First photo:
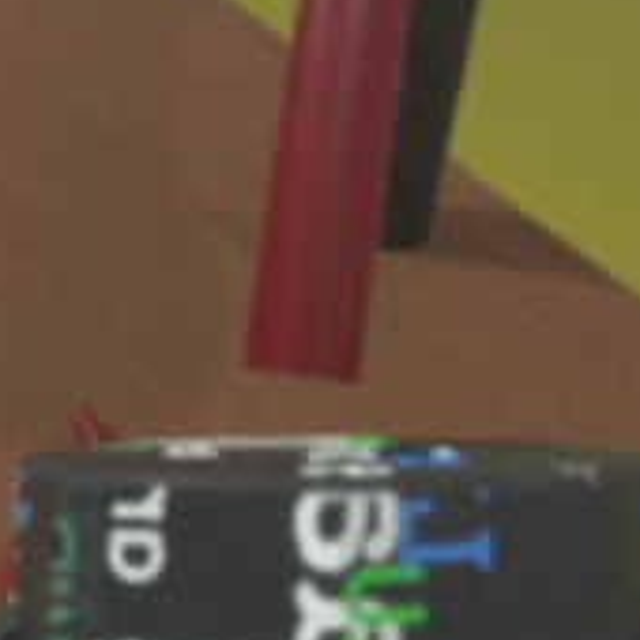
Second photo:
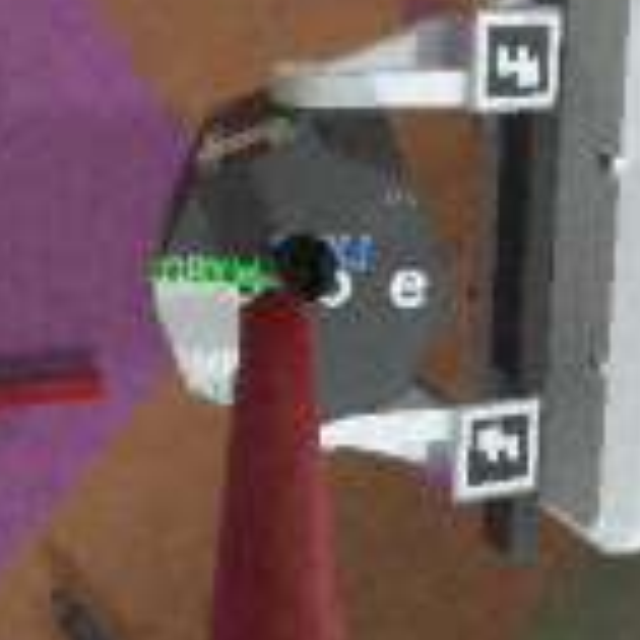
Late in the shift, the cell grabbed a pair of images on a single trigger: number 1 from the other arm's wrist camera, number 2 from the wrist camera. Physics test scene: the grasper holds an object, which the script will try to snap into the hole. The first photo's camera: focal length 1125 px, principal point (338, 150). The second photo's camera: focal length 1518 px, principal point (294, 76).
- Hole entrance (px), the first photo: (381, 452)
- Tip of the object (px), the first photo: (300, 376)
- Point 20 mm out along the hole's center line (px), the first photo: (379, 191)
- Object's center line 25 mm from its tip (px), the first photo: (342, 79)
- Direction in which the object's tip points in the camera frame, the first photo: [-0.14, 0.97, -0.20]
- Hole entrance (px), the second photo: (302, 268)
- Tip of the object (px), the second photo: (274, 319)
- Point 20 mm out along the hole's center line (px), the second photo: (305, 308)
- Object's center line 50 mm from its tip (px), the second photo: (274, 394)
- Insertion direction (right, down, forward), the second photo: [-0.02, -0.15, 0.99]
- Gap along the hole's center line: 6 mm
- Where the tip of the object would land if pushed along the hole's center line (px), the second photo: (273, 308)
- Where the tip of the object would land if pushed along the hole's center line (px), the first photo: (299, 449)

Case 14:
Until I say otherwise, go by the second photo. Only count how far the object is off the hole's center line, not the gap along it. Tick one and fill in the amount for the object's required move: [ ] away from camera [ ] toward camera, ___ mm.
Toward camera, 6 mm

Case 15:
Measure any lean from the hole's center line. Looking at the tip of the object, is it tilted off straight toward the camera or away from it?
Away

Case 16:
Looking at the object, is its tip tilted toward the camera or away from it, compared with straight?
away

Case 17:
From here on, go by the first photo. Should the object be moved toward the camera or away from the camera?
toward the camera

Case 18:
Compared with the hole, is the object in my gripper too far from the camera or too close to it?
It's too far from the camera.
